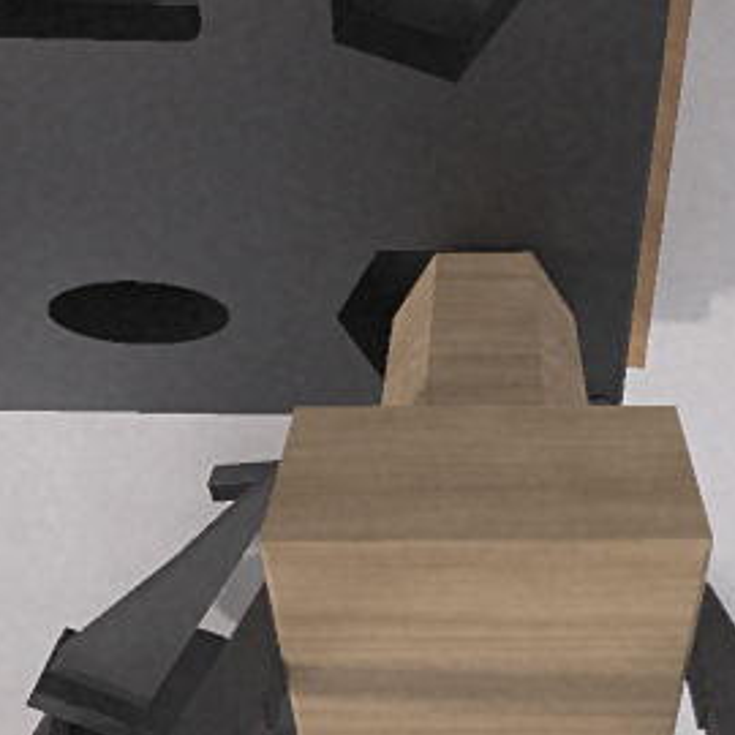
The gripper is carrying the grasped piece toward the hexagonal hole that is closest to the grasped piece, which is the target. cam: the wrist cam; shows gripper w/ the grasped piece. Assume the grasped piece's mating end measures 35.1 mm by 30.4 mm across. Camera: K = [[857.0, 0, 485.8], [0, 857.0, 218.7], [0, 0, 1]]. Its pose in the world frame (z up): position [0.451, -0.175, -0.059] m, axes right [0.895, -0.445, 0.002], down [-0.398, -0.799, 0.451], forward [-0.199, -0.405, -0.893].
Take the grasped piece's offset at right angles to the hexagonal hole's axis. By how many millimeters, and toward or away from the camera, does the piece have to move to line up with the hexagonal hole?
2.5 mm away from the camera.
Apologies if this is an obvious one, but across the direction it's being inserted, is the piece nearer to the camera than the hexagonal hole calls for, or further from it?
nearer
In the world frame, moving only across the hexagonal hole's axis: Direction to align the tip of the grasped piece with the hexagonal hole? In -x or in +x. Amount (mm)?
-x, 11.1 mm
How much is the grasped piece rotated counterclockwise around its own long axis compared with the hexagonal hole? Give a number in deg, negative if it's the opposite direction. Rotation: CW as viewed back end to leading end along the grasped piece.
1
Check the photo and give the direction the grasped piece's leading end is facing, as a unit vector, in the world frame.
[0.03, 0.06, -1.00]
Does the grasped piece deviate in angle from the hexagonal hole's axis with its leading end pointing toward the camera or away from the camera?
toward
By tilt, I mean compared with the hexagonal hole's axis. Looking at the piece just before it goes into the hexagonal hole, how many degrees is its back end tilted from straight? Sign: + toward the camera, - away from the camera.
-4°
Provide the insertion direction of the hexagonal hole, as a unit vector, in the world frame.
[0.00, 0.00, -1.00]
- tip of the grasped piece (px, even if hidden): (484, 314)
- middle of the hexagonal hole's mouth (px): (425, 318)
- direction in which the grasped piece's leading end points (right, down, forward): [-0.01, -0.51, 0.86]
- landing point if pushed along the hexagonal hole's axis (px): (484, 311)
